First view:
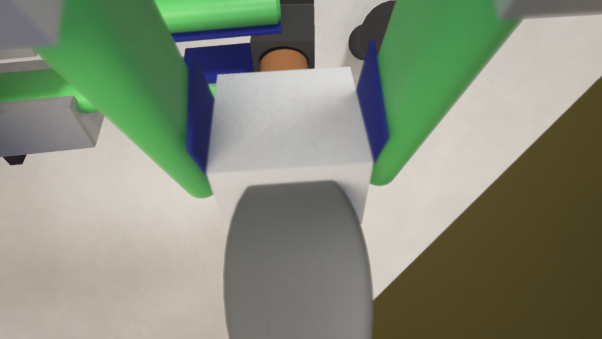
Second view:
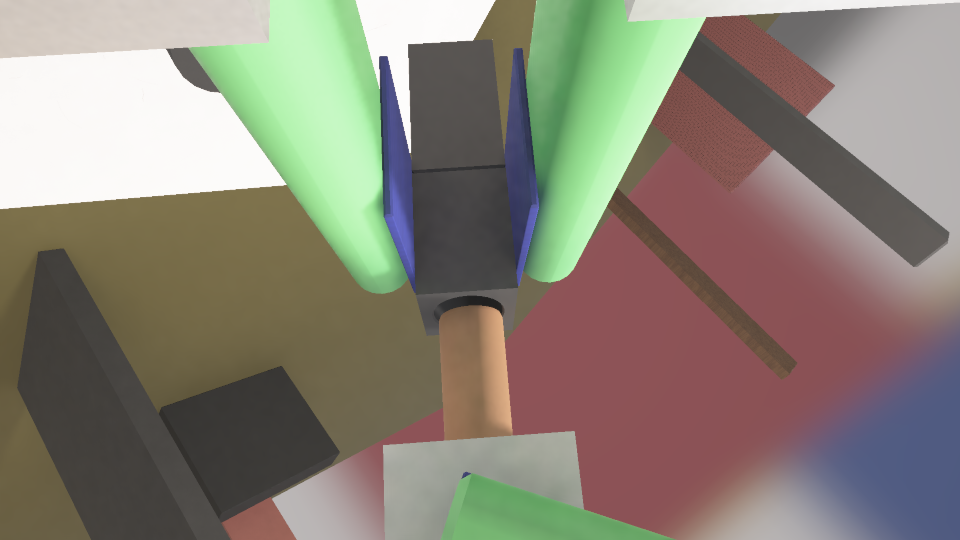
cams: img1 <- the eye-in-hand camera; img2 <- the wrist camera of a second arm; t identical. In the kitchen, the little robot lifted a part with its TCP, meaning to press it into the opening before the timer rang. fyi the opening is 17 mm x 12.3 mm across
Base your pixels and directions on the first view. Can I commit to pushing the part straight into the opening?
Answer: No. Swing the part's tail end 5 degrees left, pivoting on its tip. Then slide it straight in.
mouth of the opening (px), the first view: (283, 62)
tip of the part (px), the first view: (283, 62)
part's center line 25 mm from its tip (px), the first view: (286, 112)
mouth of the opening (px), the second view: (468, 313)
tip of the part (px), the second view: (470, 317)
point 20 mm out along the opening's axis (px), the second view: (476, 427)
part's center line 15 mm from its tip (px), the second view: (476, 403)
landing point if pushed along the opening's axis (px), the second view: (470, 313)
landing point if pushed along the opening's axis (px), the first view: (283, 61)
